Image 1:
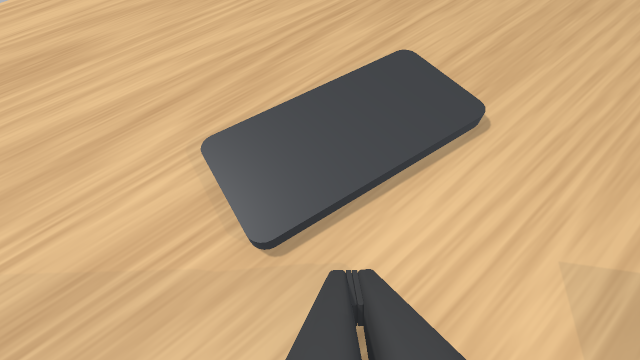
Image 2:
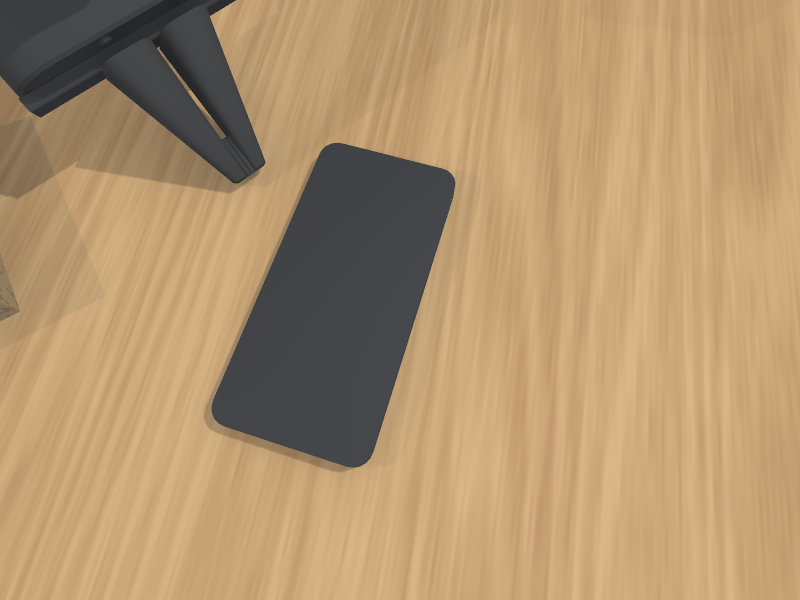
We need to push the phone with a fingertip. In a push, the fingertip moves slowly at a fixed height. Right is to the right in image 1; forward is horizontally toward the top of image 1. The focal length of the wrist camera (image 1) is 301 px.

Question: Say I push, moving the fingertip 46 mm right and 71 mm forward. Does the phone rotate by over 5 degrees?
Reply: Yes.
